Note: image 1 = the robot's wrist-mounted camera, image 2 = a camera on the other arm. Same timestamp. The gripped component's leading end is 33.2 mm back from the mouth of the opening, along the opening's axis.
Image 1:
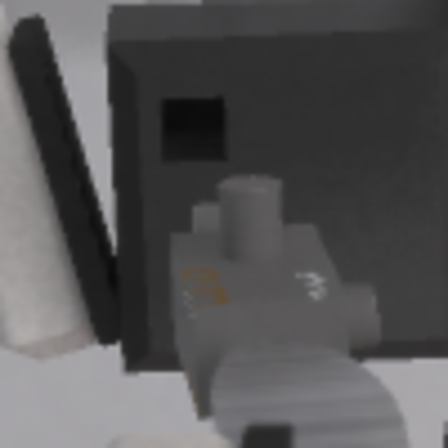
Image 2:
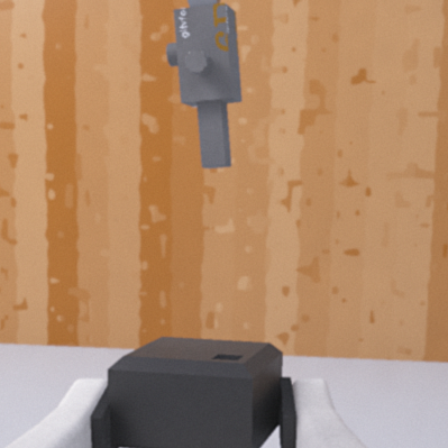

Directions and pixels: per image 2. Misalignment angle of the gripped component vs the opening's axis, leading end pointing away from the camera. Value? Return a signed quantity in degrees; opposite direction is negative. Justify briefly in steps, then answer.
Leading end at [216, 167]
20 mm back along its center line: [207, 47]
If it were straight, that would be at [217, 46]
The difference has a component of 0.9 px away from the camera
At about 0.85 px/mm, that's 0.9 / 0.85 = 1.1 mm
Its tail end leans asin(1.1 / 20) = 3° that way, so its leading end points towards the camera
So: -3

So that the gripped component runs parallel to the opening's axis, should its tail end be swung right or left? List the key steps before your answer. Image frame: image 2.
Leading end at [216, 167]
20 mm back along its center line: [207, 47]
If it were straight, that would be at [217, 46]
The difference has a component of 10.1 px left
At about 5.95 px/mm, that's 10.1 / 5.95 = 1.7 mm
Its tail end leans asin(1.7 / 20) = 5° that way, so its leading end points right
So: Right

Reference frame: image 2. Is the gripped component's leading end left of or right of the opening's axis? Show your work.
Leading end at [216, 167], opening at [227, 357]
Gap along the axis ≈ 33.2 mm
Pushed straight in, it lands at [215, 357]
Its miss has a component of 12.4 px left
Scale that way ≈ 5.63 px/mm
Offset = 12.4 / 5.63 = 2.2 mm
So: Left
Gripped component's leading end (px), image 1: [225, 233]
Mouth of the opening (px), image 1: [193, 130]
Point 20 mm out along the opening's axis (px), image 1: [193, 196]
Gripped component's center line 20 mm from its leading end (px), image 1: [260, 326]
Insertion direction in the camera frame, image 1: [-0.10, -0.24, 0.97]
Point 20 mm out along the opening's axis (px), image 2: [228, 244]
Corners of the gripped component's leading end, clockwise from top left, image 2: [201, 167], [225, 165], [231, 166], [208, 168]
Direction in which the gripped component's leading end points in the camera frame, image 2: [0.07, 0.99, 0.12]
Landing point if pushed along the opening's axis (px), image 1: [221, 119]

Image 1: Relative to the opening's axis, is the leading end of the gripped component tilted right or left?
Left

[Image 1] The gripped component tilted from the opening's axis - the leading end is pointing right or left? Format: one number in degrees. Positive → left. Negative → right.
6
